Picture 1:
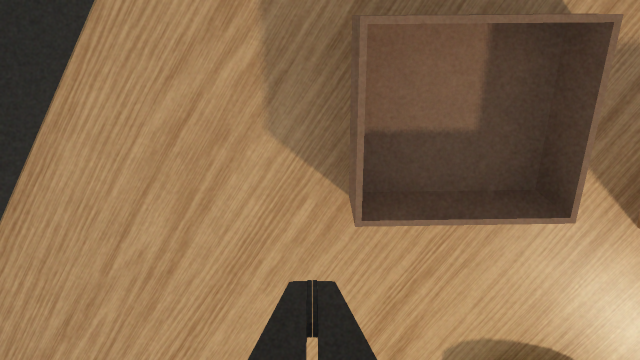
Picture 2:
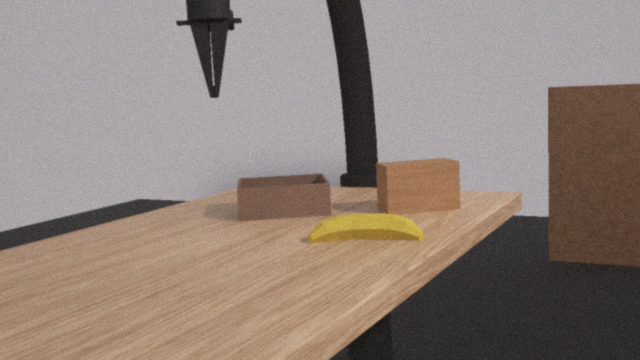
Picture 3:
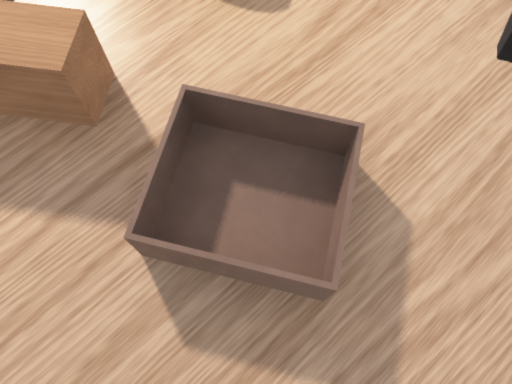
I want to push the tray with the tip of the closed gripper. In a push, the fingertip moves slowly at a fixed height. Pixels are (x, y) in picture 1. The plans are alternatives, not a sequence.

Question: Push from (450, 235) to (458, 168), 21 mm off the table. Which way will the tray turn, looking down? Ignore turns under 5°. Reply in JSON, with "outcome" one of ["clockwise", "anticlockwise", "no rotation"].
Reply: {"outcome": "no rotation"}

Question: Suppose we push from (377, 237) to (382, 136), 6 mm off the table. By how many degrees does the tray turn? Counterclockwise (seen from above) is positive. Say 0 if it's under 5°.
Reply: -20

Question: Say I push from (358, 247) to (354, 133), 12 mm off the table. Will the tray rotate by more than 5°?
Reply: Yes

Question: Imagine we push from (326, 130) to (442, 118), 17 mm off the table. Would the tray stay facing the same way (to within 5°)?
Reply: Yes

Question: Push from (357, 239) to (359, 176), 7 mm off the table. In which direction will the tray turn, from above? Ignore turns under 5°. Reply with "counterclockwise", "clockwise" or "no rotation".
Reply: clockwise
